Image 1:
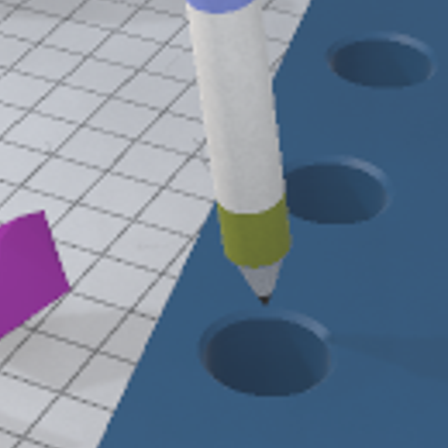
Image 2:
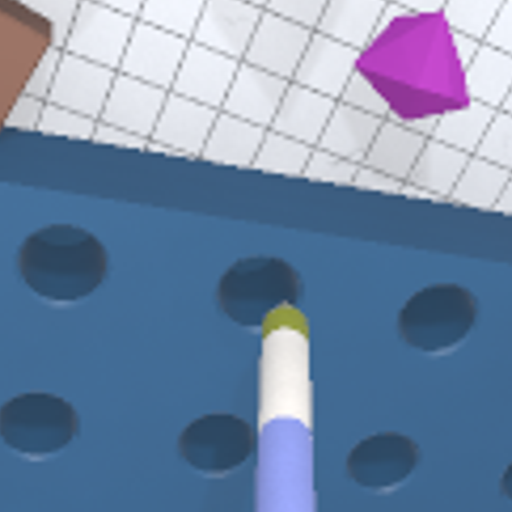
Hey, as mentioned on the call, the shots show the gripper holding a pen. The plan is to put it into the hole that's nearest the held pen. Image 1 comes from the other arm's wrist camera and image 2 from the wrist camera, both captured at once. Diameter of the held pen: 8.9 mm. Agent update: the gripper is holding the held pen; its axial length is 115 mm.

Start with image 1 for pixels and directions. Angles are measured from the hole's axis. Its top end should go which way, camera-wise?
Away from the camera.
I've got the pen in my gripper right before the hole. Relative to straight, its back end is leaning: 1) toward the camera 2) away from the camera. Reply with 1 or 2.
1
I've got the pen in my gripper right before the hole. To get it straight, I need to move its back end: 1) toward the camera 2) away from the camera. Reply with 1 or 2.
2
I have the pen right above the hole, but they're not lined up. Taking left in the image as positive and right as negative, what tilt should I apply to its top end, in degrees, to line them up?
-7°
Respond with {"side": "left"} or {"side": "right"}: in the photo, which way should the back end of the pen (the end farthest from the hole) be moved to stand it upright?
{"side": "right"}
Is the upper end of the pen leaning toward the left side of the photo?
Yes
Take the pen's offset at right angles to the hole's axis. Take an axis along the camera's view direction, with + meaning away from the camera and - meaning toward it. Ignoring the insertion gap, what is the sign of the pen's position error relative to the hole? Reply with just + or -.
+
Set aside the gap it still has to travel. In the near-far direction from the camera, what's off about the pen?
It's too far from the camera.
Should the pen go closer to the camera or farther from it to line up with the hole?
Closer
